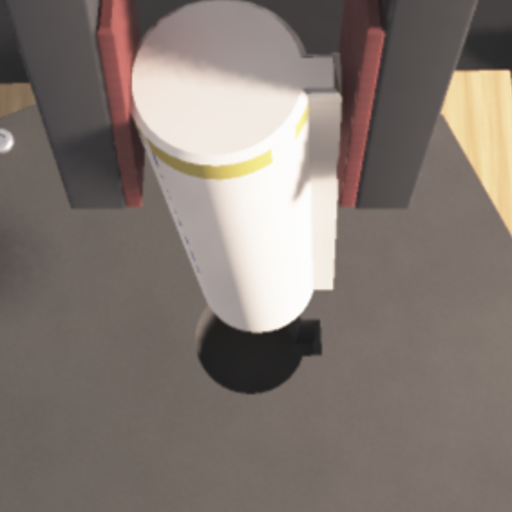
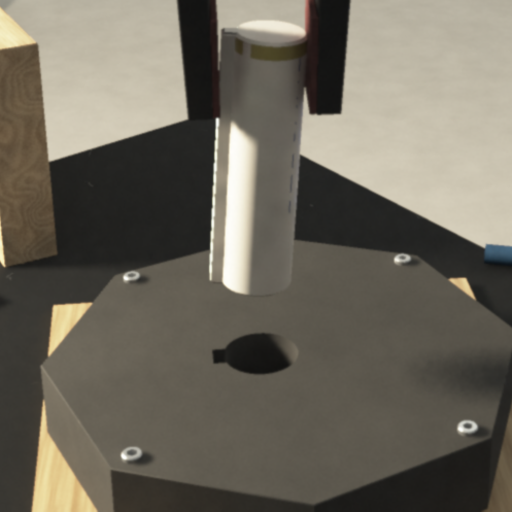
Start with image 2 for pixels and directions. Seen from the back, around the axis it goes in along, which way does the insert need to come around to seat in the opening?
Counterclockwise

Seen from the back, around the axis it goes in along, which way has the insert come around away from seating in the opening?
Clockwise

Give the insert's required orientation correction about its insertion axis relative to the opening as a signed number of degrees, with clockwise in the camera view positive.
-2°

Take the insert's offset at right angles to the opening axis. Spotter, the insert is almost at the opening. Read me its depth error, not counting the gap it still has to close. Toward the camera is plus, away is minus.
+5 mm

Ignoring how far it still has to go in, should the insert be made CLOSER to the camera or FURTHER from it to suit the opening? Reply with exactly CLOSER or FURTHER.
FURTHER

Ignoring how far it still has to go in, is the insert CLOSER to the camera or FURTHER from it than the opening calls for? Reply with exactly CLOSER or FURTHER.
CLOSER

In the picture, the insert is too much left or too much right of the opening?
Too much left

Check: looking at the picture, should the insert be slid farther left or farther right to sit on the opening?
Farther right

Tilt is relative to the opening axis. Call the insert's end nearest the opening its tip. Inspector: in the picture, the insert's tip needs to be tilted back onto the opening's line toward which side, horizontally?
Right
